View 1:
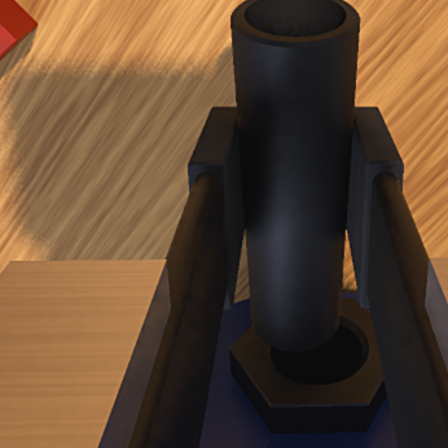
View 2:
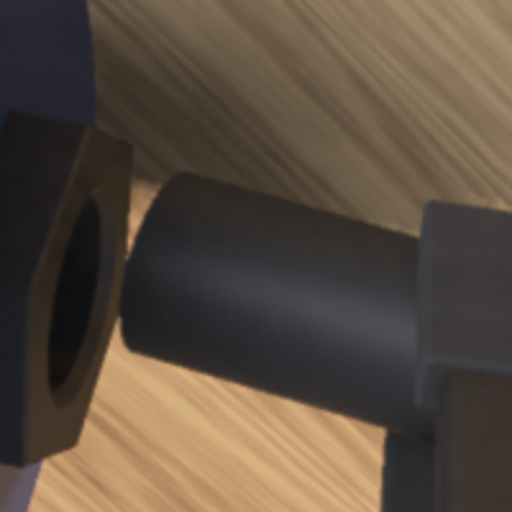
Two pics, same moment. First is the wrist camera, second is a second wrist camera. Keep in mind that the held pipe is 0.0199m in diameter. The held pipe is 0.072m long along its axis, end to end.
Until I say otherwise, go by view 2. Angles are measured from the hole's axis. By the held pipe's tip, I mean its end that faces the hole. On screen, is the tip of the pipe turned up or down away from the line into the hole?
up
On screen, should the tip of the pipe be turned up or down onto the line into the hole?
down
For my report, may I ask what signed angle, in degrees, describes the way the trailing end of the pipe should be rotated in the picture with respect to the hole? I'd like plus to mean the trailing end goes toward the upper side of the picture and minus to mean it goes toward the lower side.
+6°
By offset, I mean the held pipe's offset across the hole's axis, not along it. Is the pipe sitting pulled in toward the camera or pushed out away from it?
Pulled in toward the camera, 0.9 mm.
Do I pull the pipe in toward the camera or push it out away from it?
Push it out away from the camera, 0.9 mm.
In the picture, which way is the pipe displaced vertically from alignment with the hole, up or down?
Up
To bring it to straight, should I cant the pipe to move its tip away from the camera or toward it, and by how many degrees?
Tip toward the camera, 9°
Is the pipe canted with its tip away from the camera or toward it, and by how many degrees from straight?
Tip away from the camera, 9°
